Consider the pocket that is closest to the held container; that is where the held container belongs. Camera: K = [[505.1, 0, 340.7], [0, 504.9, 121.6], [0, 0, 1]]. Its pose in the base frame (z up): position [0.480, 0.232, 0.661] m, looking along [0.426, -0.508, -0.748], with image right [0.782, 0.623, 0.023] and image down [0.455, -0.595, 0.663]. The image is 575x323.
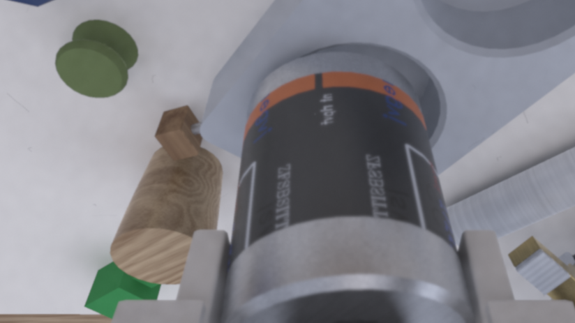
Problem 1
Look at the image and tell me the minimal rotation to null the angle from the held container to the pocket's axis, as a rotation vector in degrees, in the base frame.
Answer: [0, -2, 0]

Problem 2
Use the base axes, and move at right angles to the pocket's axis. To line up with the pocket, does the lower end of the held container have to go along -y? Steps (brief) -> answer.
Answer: Move right ≈ 7.2 mm, along [0.76, 0.65, 0.00]
Move farther from the camera ≈ 4.2 mm, along [0.65, -0.76, 0.00]
y: 7.2 × 0.65 + 4.2 × -0.76 = 1.5 mm
Final answer: no

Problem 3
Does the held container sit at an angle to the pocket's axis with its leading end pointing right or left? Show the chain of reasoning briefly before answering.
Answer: Leading end at [334, 119]
50 mm back along its center line: [341, 241]
If it were straight, that would be at [336, 238]
The difference has a component of 5.5 px right
At about 3.6 px/mm, that's 5.5 / 3.6 = 1.5 mm
Its tail end leans asin(1.5 / 50) = 2° that way, so its leading end points left
Final answer: left

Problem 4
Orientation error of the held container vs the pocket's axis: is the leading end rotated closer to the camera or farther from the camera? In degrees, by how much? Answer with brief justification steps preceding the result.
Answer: Leading end at [334, 119]
50 mm back along its center line: [341, 241]
If it were straight, that would be at [336, 238]
The difference has a component of 3.0 px farther from the camera
At about 2.14 px/mm, that's 3.0 / 2.14 = 1.4 mm
Its tail end leans asin(1.4 / 50) = 2° that way, so its leading end points closer to the camera
Final answer: closer, 2°

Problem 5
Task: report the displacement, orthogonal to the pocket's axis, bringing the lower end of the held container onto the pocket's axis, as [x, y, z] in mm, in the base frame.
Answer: [8.2, 1.5, 0.0]

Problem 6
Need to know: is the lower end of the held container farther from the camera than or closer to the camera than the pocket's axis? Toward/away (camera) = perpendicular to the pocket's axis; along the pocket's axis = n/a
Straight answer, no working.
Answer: closer

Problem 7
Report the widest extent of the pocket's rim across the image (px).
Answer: 174 px

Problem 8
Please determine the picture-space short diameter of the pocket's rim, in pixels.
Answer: 130 px

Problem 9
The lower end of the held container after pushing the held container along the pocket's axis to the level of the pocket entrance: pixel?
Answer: [333, 113]

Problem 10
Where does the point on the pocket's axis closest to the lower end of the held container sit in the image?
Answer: [354, 127]
